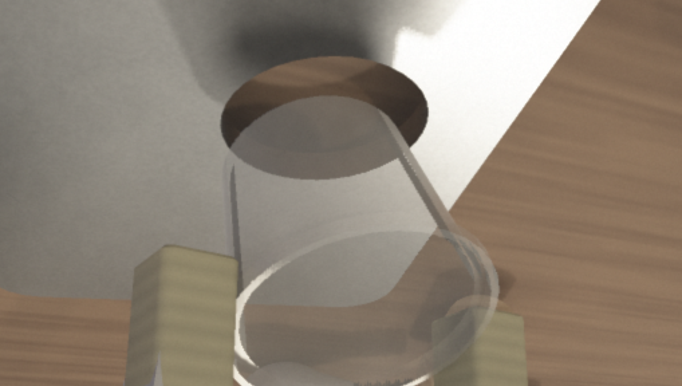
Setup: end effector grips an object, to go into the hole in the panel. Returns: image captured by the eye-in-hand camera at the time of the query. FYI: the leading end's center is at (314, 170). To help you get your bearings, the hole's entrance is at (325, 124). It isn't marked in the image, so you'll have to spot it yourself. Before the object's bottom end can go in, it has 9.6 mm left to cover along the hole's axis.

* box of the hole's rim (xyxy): [220, 56, 428, 179]
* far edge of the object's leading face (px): (323, 231)
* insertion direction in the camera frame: [-0.08, -0.88, 0.46]
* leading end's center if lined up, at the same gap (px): (330, 178)
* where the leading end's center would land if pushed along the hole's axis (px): (309, 115)
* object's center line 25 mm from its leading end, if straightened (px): (327, 332)
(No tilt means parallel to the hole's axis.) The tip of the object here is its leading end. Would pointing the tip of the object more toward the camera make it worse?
No
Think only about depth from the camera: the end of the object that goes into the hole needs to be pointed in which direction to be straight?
Toward the camera
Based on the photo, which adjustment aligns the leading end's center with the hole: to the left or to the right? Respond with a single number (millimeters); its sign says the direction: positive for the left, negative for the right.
-2.2
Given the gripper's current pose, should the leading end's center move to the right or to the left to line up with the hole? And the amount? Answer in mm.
right, 2.2 mm
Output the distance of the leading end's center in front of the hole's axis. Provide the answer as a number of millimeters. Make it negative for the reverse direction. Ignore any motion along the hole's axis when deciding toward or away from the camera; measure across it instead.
+2.5
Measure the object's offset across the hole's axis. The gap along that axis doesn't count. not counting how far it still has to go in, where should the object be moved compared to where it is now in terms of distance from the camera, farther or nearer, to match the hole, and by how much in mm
farther, 2.5 mm
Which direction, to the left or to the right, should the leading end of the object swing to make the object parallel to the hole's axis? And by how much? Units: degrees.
right, 9°
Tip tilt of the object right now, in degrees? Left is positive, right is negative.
+9°
